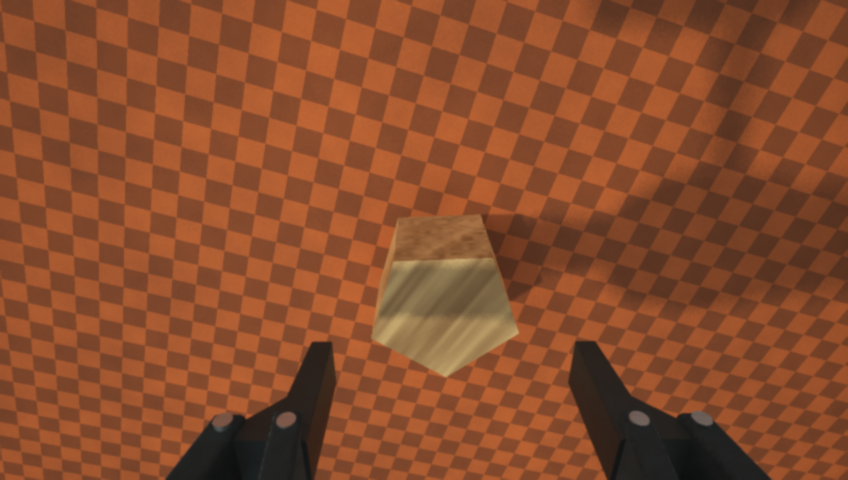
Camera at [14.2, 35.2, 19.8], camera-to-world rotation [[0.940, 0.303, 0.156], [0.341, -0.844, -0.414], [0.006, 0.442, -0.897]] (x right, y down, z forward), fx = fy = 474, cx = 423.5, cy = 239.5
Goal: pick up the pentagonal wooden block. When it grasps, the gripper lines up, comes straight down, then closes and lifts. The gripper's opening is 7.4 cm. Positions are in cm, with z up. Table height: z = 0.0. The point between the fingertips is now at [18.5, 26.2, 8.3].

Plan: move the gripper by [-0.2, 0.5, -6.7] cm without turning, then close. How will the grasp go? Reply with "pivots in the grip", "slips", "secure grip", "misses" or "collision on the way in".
secure grip
